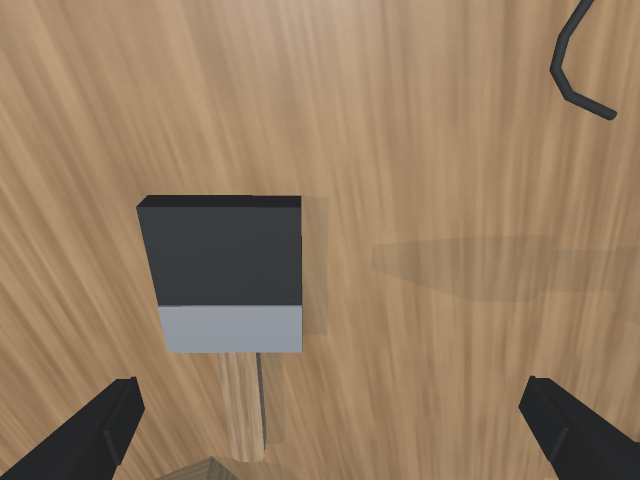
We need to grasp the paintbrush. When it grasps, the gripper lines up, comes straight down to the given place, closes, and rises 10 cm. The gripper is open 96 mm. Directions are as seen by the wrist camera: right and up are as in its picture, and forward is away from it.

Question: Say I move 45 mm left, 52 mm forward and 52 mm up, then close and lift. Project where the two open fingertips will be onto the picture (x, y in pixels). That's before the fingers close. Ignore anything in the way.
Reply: (86, 203) and (338, 206)

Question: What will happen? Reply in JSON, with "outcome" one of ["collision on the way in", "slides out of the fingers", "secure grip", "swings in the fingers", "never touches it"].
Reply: {"outcome": "secure grip"}
